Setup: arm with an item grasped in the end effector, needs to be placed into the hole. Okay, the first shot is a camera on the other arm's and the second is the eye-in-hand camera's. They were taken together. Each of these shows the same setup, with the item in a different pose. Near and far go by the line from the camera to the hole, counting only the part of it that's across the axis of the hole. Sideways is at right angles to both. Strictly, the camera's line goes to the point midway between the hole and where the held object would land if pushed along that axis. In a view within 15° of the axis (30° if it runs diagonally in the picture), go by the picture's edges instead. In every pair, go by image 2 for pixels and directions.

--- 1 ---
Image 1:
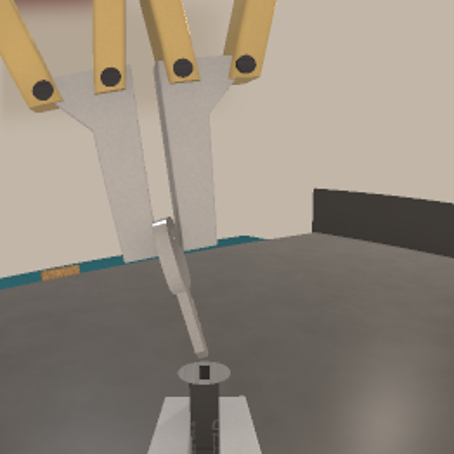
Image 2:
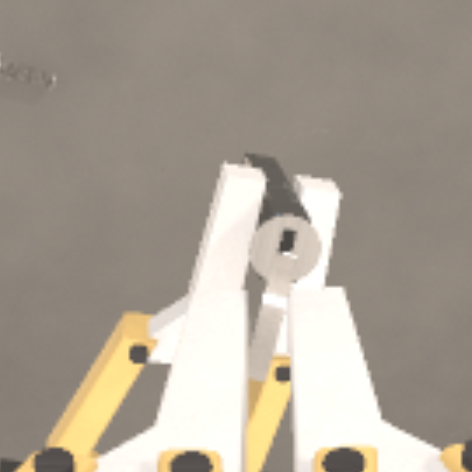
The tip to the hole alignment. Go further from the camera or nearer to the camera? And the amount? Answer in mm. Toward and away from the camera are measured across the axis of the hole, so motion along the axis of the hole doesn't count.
0 mm
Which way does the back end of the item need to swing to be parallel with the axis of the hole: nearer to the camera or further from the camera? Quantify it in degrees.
9° further
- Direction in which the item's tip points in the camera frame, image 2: [0.12, -0.11, 0.99]

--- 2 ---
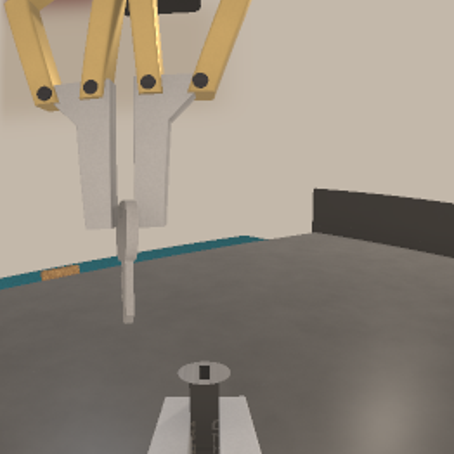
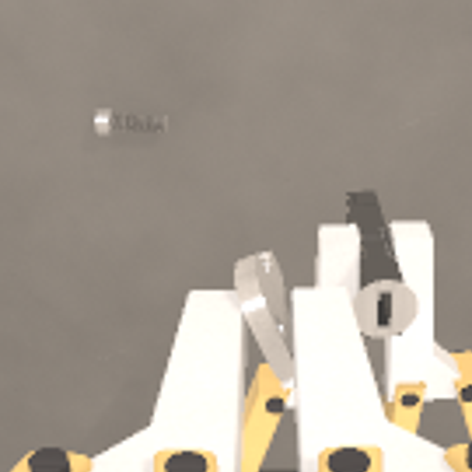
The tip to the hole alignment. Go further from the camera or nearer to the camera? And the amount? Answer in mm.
21 mm further
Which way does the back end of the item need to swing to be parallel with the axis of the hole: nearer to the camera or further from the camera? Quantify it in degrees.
9° further
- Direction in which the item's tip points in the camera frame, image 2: [0.00, -0.11, 0.99]
